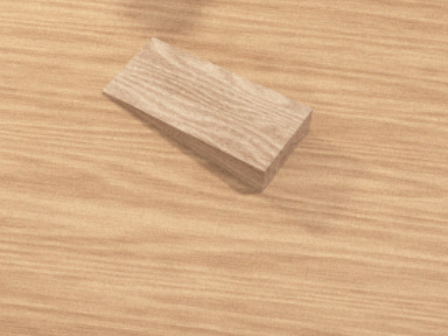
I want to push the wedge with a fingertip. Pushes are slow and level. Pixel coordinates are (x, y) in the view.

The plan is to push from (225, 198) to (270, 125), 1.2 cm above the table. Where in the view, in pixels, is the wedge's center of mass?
(225, 117)

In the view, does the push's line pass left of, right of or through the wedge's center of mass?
Right of it

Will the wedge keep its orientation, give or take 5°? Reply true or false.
false
